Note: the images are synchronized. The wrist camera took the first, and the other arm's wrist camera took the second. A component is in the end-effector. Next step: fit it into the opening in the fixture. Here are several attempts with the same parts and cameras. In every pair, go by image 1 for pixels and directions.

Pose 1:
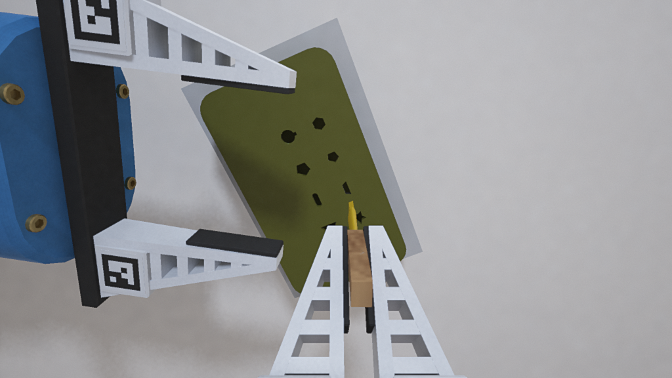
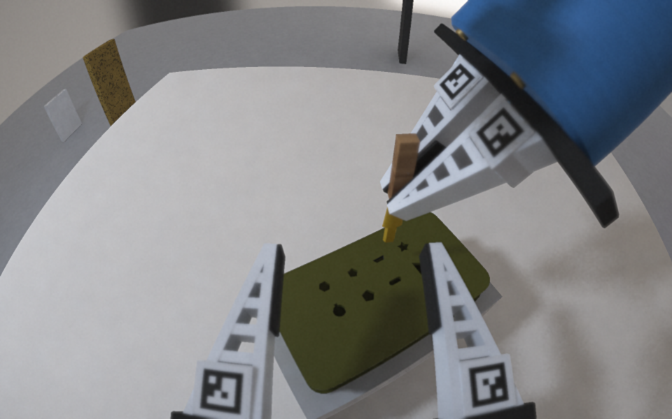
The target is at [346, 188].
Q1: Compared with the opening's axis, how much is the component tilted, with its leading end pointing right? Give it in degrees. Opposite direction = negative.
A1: 1.0
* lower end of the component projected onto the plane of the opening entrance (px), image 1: [348, 195]

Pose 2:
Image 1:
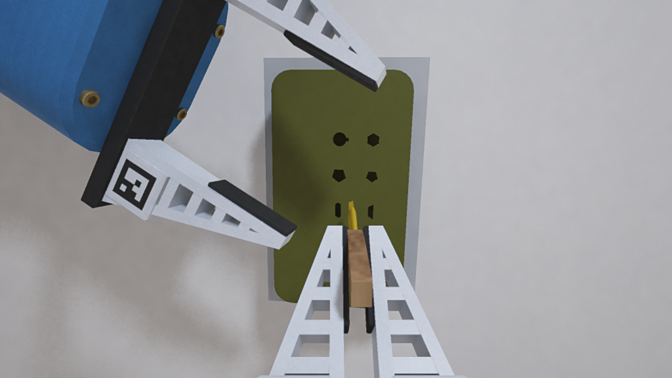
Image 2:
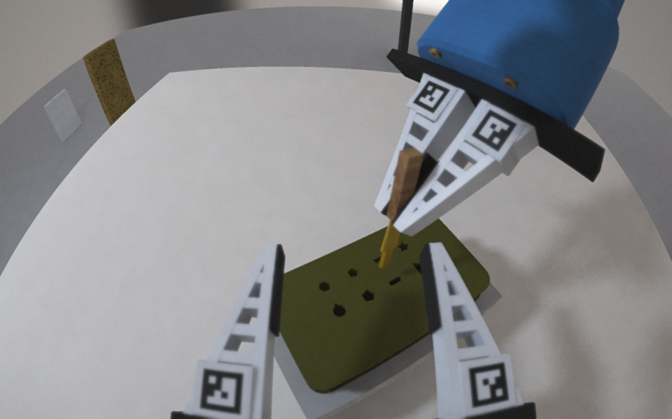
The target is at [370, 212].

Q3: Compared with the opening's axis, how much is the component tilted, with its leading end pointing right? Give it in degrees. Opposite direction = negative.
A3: -6.1
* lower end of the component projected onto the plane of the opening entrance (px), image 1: [351, 202]

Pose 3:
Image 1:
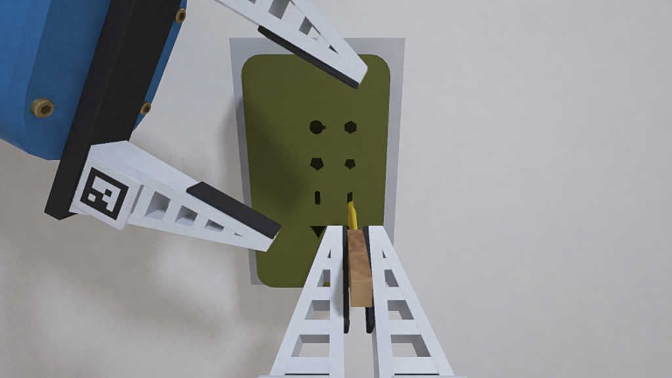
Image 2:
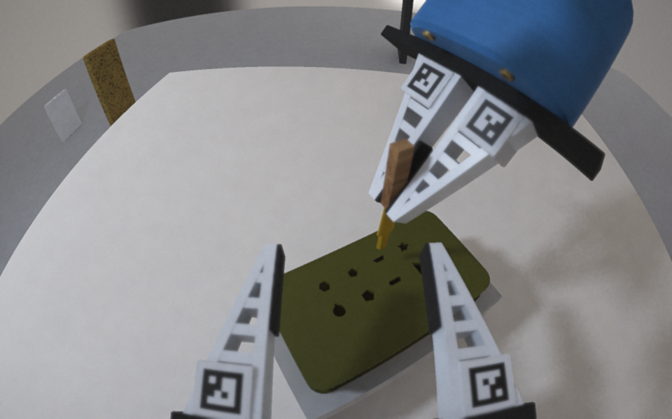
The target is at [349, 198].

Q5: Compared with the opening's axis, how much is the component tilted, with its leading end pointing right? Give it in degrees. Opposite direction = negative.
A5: 0.0
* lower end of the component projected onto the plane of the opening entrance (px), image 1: [349, 198]

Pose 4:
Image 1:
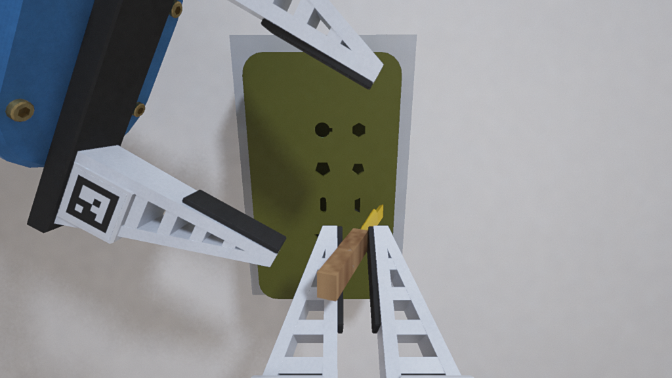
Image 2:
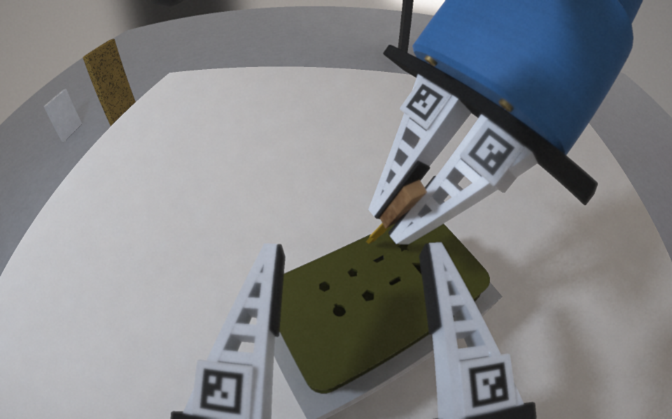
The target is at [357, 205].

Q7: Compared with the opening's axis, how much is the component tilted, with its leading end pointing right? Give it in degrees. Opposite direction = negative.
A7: 18.9
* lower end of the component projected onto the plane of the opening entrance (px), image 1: [379, 206]

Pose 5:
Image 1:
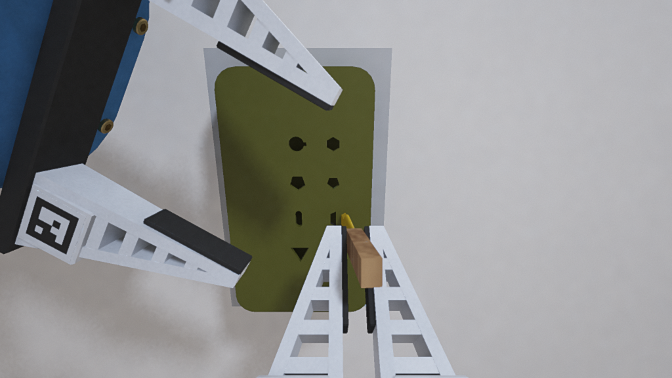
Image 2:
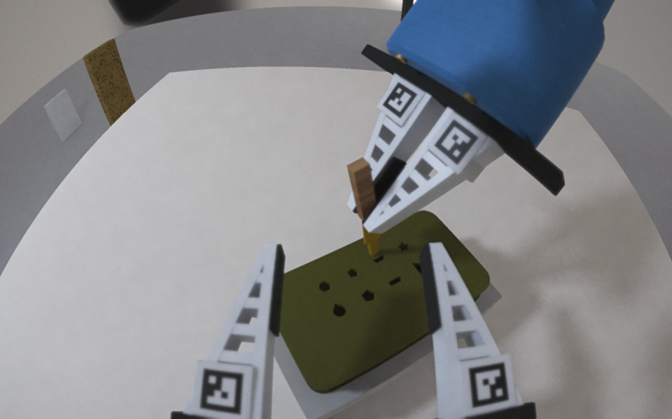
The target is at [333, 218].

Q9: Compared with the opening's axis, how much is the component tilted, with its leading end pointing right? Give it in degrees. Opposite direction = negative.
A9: -5.3
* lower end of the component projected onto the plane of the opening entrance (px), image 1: [343, 218]
